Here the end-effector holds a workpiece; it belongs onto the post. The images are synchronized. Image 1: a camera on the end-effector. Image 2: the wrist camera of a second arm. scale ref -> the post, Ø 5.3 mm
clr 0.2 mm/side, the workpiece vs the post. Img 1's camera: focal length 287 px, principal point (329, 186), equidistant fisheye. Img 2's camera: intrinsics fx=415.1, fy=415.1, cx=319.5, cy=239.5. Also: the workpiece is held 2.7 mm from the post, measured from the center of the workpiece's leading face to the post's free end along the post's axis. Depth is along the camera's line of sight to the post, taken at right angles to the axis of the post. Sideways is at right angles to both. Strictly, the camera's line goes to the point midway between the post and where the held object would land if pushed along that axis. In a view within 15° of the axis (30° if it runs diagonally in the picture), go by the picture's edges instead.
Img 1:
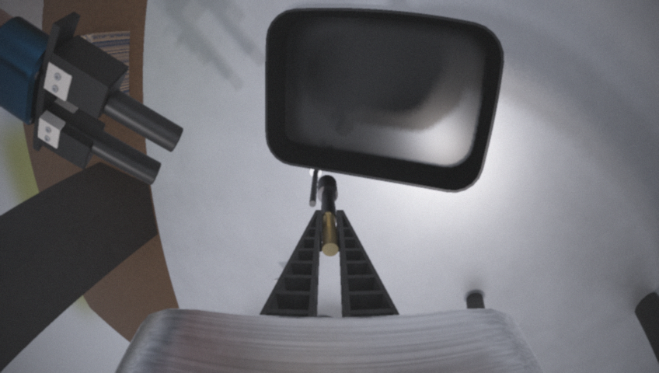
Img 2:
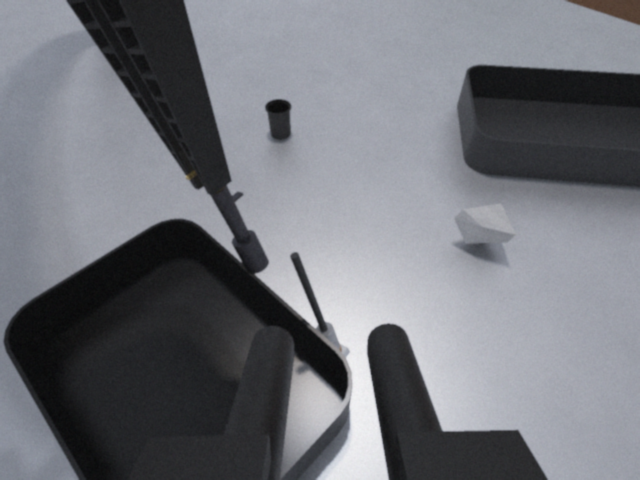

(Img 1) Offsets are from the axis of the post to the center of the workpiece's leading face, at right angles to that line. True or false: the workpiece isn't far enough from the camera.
True

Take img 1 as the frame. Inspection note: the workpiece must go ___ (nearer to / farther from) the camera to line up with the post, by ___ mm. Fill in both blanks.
Farther from, 18 mm
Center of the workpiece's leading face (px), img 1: (327, 183)
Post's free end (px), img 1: (312, 203)
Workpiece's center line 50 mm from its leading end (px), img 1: (328, 217)
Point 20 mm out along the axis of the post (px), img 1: (311, 217)
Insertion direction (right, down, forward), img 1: [-0.01, -0.40, 0.92]
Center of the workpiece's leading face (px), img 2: (257, 265)
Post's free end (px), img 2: (294, 255)
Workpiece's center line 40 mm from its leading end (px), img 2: (227, 208)
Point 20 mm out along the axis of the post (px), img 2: (283, 227)
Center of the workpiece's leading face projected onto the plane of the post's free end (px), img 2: (259, 268)
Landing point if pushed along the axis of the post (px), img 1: (327, 182)
